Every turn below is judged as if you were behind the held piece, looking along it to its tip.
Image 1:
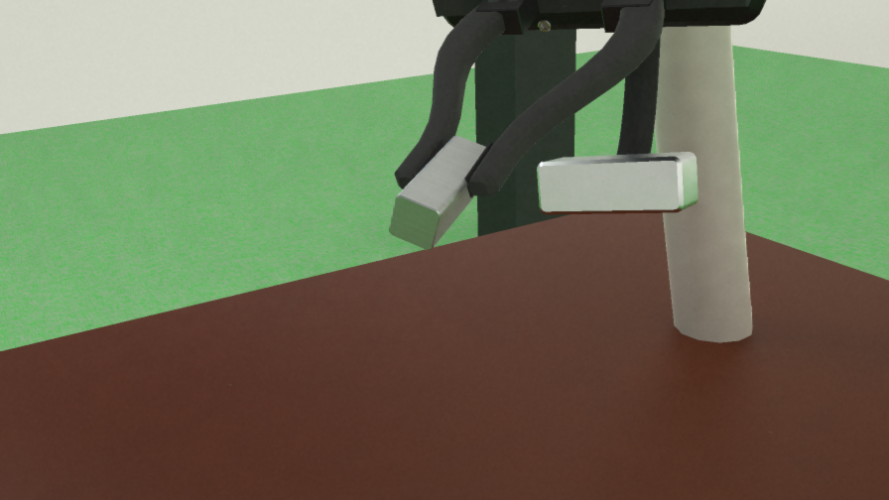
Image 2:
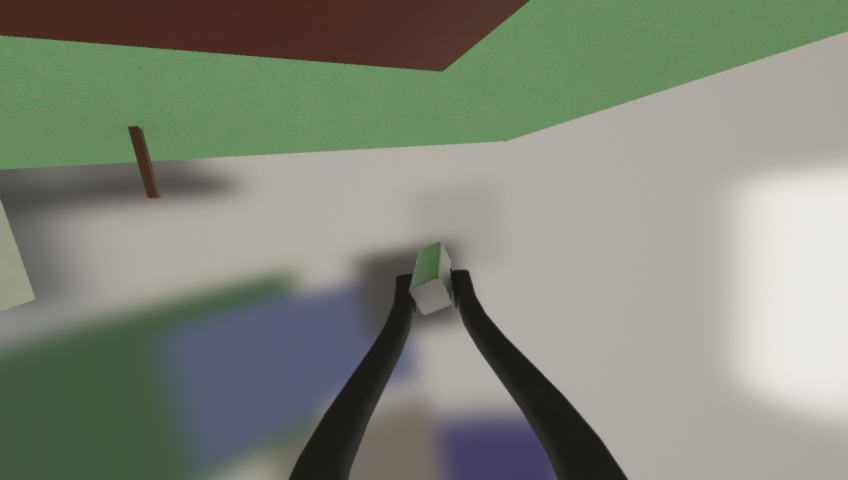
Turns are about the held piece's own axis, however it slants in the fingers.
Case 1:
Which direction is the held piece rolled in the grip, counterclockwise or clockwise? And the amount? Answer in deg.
22 degrees counterclockwise
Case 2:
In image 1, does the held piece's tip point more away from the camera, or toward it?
toward
